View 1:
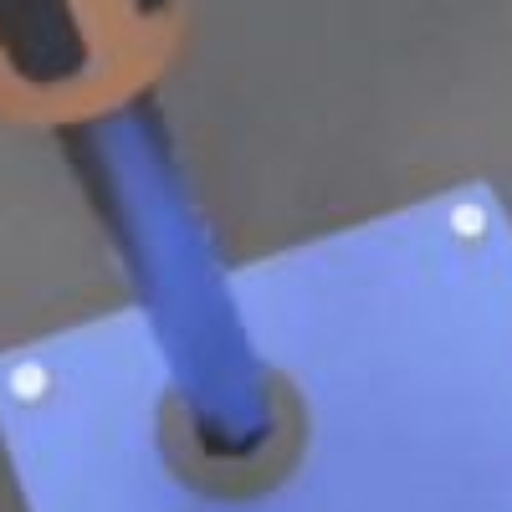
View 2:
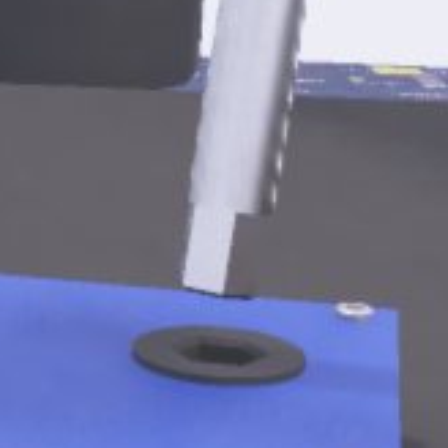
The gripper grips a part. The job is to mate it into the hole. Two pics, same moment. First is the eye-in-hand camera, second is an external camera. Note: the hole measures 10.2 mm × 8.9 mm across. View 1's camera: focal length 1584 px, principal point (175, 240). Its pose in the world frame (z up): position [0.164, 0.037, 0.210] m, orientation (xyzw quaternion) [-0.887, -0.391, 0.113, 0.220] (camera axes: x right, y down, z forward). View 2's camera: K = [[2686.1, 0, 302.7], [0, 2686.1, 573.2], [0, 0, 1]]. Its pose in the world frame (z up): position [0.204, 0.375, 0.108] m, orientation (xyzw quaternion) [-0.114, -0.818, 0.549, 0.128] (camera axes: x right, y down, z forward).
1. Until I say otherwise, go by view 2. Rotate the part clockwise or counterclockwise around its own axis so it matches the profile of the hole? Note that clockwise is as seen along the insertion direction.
Counterclockwise

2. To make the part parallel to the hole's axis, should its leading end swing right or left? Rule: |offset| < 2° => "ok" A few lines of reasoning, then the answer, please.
Leading end at (216, 293)
30 mm back along its center line: (258, 32)
If it were straight, that would be at (235, 33)
The difference has a component of 23.2 px right
At about 8.89 px/mm, that's 23.2 / 8.89 = 2.6 mm
Its top leans asin(2.6 / 30) = 5° that way, so its leading end points left
Answer: Right

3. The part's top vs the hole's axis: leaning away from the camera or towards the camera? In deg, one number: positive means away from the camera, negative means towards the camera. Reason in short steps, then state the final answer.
If it were straight, the part would be seen about 74° from end-on
It's seen about 83° from end-on
Its top leans 83 - 74 = 9° away from the camera, so its leading end points towards the camera
Answer: 9

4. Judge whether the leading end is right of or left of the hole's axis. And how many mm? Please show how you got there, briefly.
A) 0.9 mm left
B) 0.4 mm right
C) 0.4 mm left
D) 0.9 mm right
Leading end at (216, 293), hole at (219, 350)
Gap along the axis ≈ 6.8 mm
Pushed straight in, it lands at (211, 349)
Its miss has a component of 7.6 px left
Scale that way ≈ 8.58 px/mm
Offset = 7.6 / 8.58 = 0.9 mm
Answer: A
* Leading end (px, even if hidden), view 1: (232, 409)
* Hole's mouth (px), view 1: (230, 422)
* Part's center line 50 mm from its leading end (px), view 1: (146, 210)
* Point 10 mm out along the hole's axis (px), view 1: (231, 392)
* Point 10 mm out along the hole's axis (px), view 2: (225, 267)
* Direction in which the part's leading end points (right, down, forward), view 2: [-0.17, 0.96, 0.21]
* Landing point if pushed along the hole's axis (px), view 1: (232, 429)

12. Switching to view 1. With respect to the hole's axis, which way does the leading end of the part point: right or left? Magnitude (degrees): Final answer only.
Right, 10°

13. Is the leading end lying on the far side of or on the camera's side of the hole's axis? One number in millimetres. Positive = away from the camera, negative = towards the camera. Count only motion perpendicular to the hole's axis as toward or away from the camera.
-0.9

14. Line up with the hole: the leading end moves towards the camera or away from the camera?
Away
